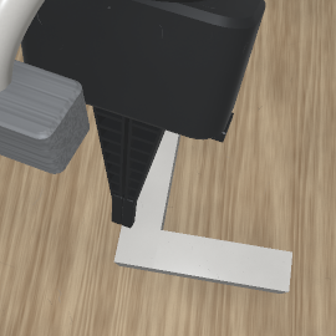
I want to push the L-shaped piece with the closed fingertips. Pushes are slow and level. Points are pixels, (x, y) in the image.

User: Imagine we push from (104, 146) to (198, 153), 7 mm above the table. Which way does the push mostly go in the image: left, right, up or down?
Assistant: right

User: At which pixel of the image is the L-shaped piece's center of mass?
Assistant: (181, 225)

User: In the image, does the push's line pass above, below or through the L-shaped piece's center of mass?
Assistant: Above it

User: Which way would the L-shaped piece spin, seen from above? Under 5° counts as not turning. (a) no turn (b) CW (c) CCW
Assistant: b
